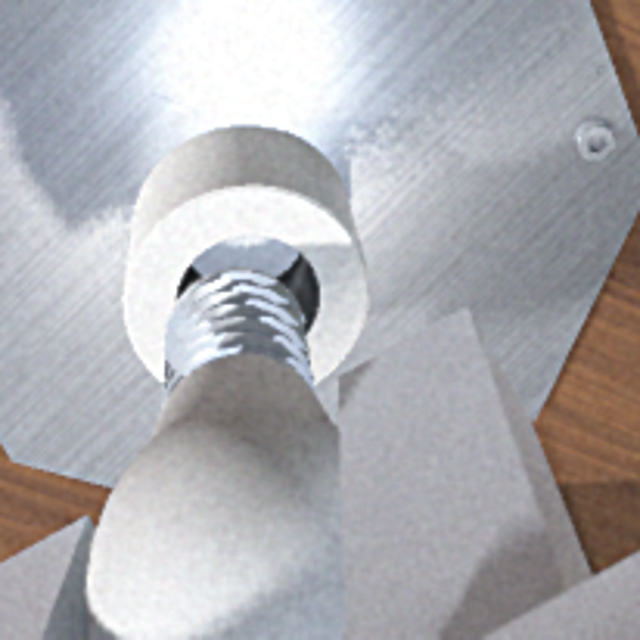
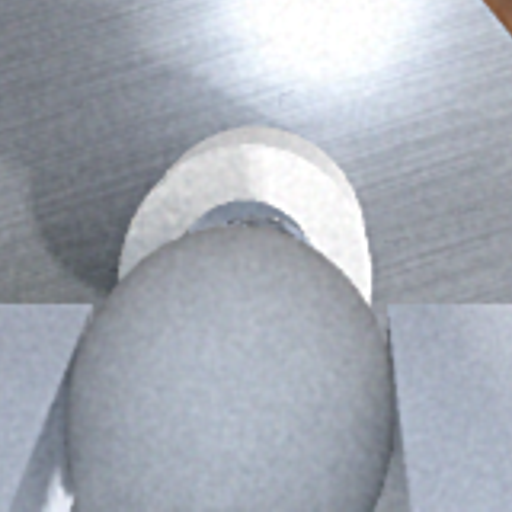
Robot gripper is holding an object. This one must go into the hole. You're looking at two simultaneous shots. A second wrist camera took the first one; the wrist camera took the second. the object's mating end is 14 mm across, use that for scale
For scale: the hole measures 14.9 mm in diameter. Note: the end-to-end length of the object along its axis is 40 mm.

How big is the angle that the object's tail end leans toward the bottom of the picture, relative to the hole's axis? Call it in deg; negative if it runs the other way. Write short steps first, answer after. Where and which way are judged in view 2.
Leading end at [258, 289]
30 mm back along its center line: [230, 411]
If it were straight, that would be at [233, 411]
The difference has a component of 0.0 px toward the bottom of the picture
At about 16.37 px/mm, that's 0.0 / 16.37 = 0.0 mm
Its tail end leans asin(0.0 / 30) = 0° that way
Answer: 0
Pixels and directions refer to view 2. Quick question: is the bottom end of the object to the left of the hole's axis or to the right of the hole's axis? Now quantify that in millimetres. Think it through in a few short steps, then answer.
Leading end at [258, 289], hole at [244, 279]
Gap along the axis ≈ 3.2 mm
Pushed straight in, it lands at [260, 280]
Its miss has a component of 16.3 px right
Scale that way ≈ 10.05 px/mm
Offset = 16.3 / 10.05 = 1.6 mm
Answer: 1.6 mm right
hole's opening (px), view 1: [248, 300]
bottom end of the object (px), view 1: [235, 327]
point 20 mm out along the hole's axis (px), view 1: [258, 443]
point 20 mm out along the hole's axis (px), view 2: [226, 346]
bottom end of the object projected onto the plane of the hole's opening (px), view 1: [234, 308]
